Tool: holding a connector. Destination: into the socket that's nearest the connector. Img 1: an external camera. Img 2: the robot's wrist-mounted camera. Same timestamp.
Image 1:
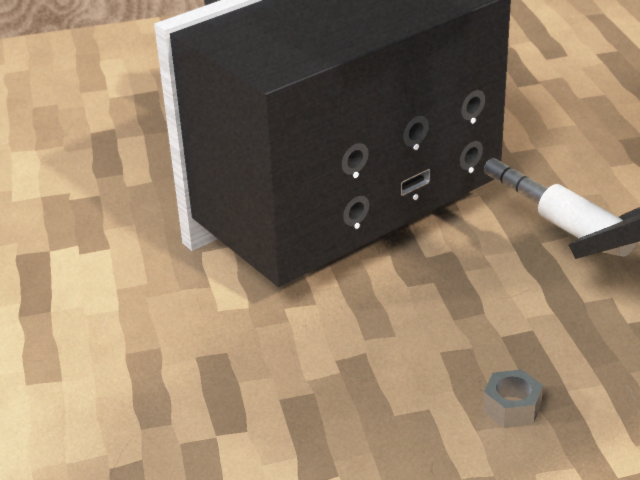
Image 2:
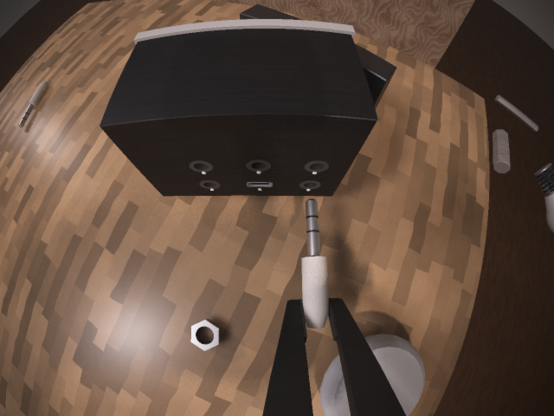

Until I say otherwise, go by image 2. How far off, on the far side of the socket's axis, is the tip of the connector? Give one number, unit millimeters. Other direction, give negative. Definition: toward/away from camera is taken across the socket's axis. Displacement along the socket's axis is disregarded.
0
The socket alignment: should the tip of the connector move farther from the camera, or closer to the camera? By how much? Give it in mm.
0 mm
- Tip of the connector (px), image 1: (488, 165)
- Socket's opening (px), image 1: (471, 155)
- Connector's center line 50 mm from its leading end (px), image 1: (595, 226)
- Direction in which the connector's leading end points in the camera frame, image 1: [-0.62, -0.44, 0.65]
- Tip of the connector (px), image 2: (311, 200)
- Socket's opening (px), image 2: (310, 185)
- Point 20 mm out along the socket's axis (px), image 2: (311, 221)
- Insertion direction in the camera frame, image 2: [0.00, -0.95, 0.30]
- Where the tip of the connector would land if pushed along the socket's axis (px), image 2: (310, 185)
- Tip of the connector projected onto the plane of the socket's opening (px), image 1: (471, 155)
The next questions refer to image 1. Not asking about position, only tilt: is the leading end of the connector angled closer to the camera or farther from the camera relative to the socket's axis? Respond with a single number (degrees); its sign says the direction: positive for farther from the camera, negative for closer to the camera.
0
